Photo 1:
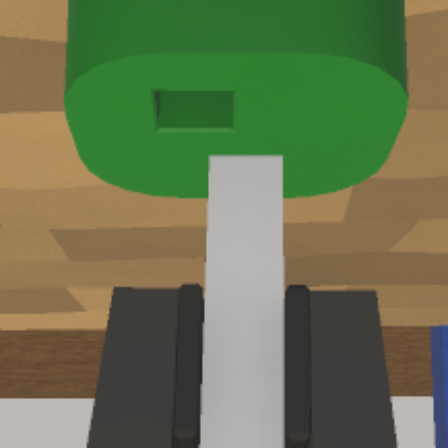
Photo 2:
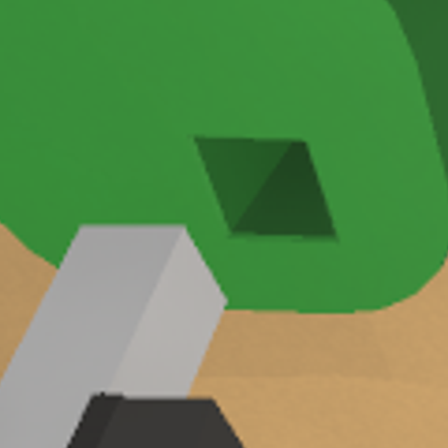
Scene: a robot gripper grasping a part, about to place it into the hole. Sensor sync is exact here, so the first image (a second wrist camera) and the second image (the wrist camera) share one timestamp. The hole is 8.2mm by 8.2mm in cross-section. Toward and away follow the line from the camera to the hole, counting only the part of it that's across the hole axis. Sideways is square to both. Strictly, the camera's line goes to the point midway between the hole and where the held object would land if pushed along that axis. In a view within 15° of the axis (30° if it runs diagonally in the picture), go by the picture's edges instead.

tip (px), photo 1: (245,177)
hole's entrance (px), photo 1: (195,112)
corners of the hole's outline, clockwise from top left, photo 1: (153,91), (234,92), (233,131), (159,130)
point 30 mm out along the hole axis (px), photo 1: (192,391)
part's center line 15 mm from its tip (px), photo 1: (243,309)
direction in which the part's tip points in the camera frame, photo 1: [0.03, -0.94, 0.35]
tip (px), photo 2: (155,264)
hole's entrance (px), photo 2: (265,190)
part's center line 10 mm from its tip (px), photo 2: (106,370)
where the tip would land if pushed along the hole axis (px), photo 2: (200,203)
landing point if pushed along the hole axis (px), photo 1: (245,106)
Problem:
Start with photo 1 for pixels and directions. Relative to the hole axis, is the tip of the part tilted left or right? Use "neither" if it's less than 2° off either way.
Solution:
neither
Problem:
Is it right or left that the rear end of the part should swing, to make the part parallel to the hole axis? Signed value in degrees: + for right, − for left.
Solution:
1
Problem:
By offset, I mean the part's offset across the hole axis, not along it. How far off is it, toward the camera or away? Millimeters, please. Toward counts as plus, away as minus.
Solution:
+1.3 mm
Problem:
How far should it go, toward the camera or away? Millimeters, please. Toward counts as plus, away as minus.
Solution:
-1.3 mm
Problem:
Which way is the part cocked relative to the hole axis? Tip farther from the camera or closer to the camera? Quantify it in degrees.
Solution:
10° farther
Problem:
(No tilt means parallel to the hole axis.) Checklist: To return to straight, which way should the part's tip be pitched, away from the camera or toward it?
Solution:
The tip should be pitched 10° toward the camera.
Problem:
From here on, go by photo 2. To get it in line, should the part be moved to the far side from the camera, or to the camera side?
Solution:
To the camera side, 4.6 mm.
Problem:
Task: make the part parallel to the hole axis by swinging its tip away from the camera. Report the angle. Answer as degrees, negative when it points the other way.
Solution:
6
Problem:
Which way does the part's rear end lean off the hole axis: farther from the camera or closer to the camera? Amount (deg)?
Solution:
6° farther
